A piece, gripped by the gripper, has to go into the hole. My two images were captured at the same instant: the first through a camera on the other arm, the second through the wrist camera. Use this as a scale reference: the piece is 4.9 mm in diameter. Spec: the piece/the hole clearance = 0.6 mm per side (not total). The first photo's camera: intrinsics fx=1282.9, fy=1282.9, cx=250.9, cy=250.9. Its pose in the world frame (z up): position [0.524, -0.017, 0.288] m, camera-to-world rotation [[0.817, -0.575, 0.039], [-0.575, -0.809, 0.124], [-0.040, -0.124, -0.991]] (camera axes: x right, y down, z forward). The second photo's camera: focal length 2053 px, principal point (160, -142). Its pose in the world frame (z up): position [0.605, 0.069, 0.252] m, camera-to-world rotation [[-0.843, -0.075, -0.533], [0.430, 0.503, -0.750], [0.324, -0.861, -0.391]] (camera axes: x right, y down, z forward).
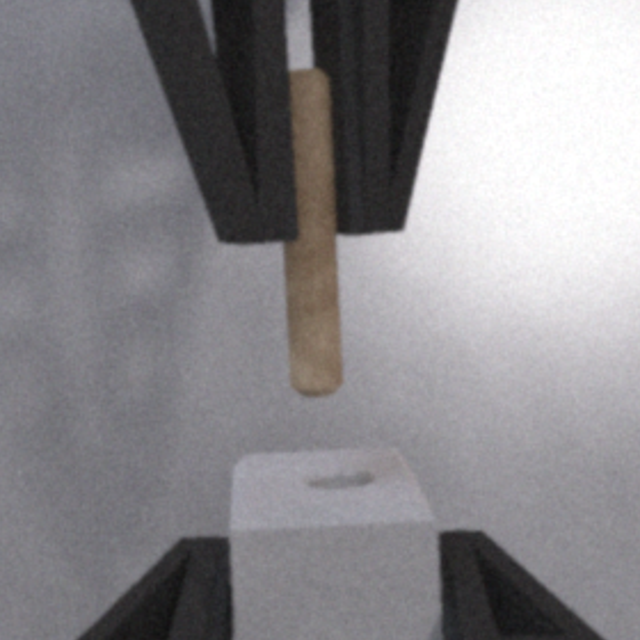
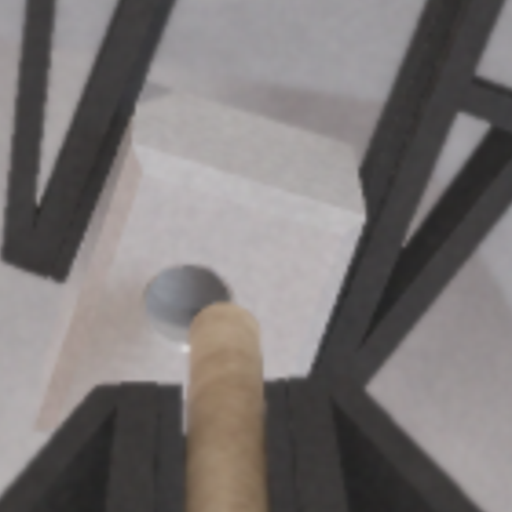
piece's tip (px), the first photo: (317, 394)
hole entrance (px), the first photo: (338, 479)
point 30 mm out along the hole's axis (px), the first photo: (322, 154)
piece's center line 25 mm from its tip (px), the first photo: (303, 114)
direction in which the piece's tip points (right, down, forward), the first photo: [0.05, 1.00, 0.07]
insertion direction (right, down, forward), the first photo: [0.05, 1.00, 0.07]
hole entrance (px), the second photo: (188, 307)
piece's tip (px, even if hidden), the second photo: (225, 330)
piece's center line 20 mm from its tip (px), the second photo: (226, 481)
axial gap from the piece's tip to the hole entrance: 8.6 mm
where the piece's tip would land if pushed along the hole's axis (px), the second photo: (224, 278)
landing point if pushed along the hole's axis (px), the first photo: (321, 488)

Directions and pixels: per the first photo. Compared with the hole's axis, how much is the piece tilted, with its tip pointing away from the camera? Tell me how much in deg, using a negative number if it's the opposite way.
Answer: 0

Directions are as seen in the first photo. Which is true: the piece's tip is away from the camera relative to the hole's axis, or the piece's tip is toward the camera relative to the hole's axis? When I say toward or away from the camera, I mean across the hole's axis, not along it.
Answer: toward

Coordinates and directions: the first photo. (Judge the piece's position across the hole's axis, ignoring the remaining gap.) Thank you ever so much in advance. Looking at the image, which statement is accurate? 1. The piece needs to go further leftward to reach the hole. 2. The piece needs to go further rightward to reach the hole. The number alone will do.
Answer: 2

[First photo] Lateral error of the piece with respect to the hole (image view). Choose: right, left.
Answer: Left
